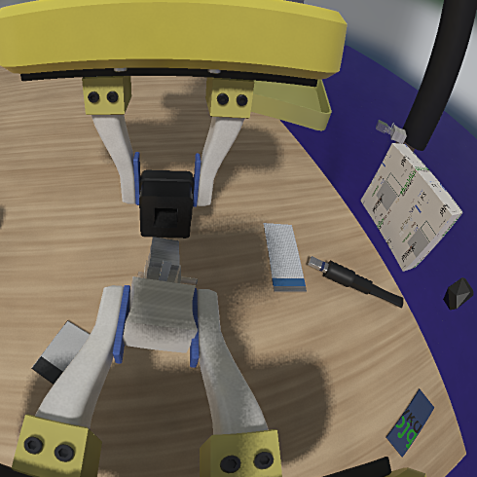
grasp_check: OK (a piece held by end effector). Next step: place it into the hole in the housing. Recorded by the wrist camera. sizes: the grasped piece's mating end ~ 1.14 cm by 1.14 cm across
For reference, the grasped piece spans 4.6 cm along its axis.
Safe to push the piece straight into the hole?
Not yet. Turn the piece 9° counterclockwise, as seen from its tail end. Then slide it straight in.

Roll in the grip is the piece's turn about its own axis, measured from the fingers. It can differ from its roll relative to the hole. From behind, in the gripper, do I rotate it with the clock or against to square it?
against

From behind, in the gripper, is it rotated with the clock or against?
with

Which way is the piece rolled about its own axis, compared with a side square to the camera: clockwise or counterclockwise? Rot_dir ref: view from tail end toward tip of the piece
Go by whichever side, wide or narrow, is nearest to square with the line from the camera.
clockwise
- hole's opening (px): (165, 218)
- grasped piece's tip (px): (163, 248)
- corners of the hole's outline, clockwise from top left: (153, 207), (178, 208), (177, 228), (153, 227)
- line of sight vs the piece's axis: 41°
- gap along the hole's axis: 21.6 mm
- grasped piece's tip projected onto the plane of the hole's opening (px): (165, 218)
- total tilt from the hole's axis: 2°
